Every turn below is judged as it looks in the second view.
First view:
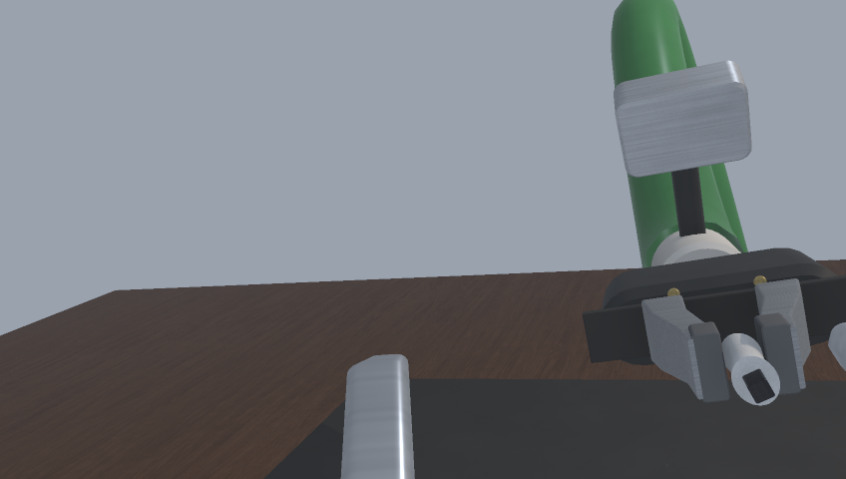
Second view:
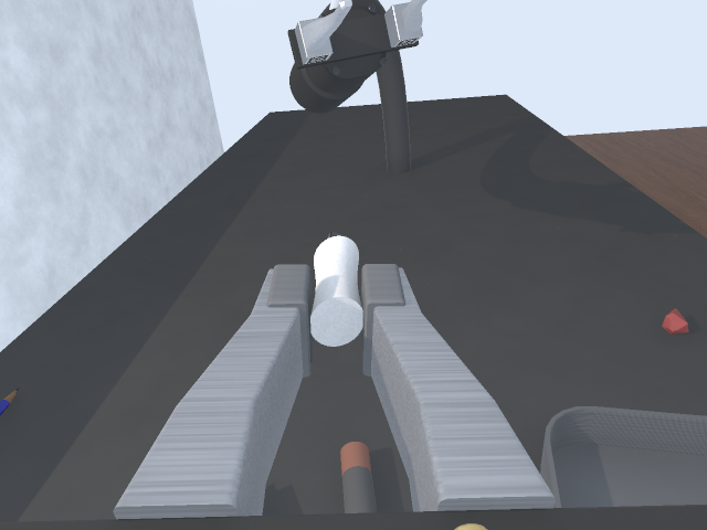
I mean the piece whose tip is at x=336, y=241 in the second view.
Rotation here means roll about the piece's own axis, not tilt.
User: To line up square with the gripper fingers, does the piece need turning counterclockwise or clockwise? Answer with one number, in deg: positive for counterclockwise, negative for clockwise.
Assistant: +19
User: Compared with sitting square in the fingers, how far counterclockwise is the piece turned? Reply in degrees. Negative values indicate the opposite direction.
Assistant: -19
